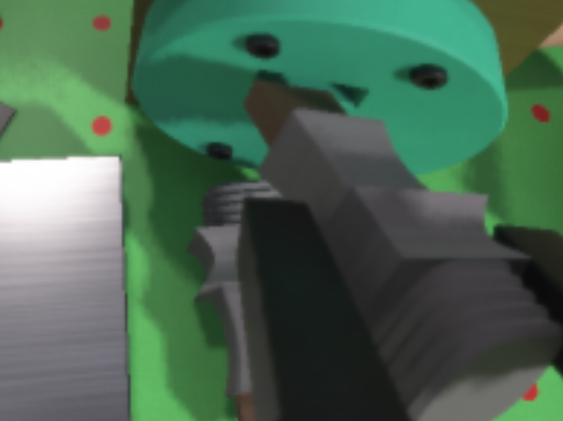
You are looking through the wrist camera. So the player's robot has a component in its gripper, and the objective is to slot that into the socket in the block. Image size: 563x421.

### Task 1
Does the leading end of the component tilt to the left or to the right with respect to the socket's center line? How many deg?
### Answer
30° left

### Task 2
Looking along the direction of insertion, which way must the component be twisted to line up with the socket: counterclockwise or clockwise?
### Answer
counterclockwise

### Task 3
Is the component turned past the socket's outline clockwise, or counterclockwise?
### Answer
clockwise

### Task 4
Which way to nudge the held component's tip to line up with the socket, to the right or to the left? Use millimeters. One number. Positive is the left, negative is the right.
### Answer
-4.0

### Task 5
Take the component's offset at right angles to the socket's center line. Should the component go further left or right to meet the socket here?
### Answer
right

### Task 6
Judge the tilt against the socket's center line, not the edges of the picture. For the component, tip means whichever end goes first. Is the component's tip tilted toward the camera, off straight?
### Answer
No.

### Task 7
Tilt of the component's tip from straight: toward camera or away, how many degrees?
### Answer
Away, 20°

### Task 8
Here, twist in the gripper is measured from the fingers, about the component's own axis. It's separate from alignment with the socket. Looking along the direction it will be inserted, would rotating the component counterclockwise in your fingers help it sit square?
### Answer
Yes

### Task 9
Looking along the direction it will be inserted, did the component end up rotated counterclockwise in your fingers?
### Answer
No

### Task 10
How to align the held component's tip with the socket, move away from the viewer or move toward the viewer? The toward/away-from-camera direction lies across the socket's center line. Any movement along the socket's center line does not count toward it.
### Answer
Away

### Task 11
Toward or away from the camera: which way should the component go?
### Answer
Away from the camera
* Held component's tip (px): (286, 96)
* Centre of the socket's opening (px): (308, 89)
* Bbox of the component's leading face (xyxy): [243, 79, 327, 111]
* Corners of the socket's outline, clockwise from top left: (261, 71), (365, 90), (353, 107), (253, 88)
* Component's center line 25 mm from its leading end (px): (361, 203)
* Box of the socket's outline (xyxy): [253, 71, 365, 107]
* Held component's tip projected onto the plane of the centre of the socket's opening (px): (287, 75)
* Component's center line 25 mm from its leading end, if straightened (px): (279, 238)
